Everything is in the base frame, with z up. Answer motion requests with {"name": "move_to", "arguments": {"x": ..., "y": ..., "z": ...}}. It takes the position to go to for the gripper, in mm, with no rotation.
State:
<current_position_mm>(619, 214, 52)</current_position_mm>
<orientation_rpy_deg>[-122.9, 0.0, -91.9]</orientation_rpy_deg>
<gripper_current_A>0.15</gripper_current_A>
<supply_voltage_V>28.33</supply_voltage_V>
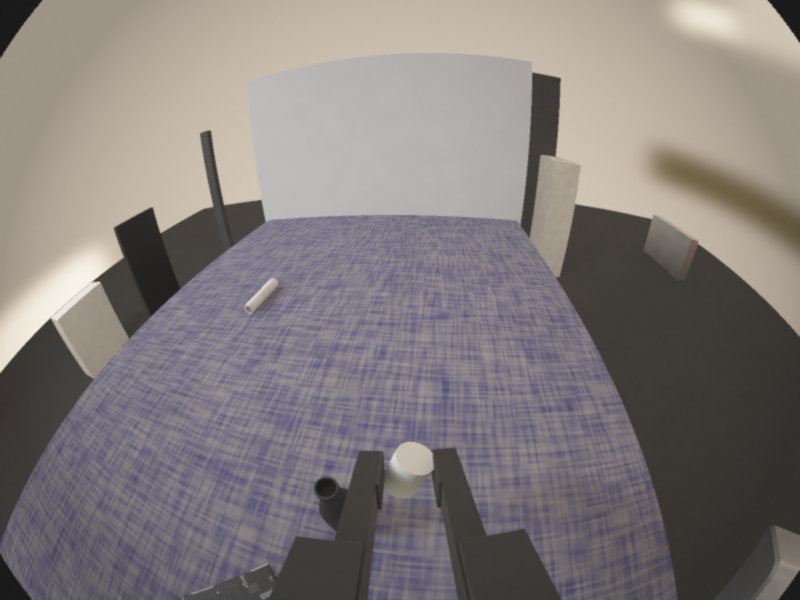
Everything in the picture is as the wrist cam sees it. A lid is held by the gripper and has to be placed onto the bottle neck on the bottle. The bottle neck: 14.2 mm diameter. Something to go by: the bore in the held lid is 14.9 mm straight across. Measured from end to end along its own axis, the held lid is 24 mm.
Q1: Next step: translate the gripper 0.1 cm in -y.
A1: {"name": "move_to", "arguments": {"x": 619, "y": 213, "z": 52}}
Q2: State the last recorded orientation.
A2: [-122.9, 0.0, -91.9]
